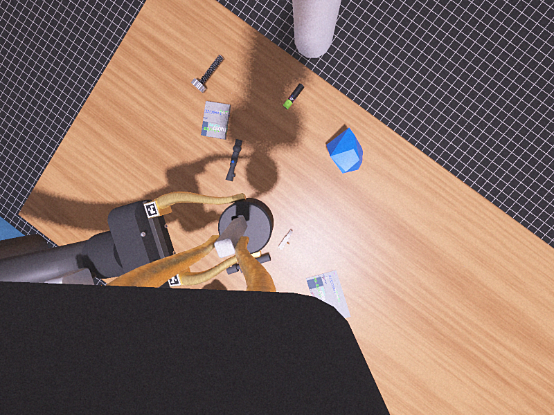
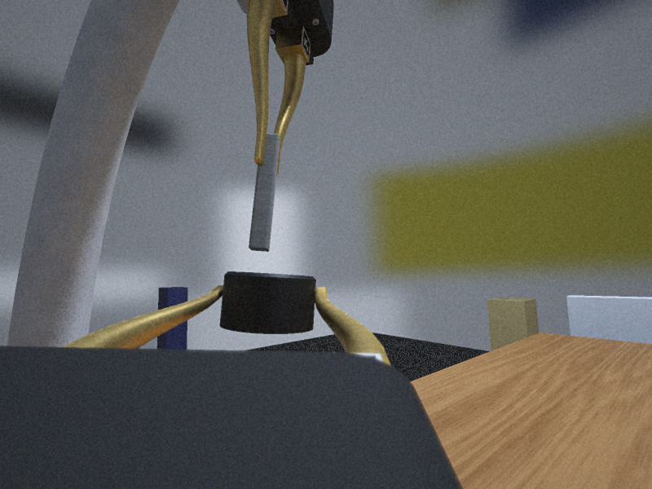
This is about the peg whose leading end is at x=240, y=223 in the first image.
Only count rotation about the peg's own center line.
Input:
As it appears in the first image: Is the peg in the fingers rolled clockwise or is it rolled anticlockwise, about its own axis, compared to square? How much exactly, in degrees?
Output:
21.1° anticlockwise

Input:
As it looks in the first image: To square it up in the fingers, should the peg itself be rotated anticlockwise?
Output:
no
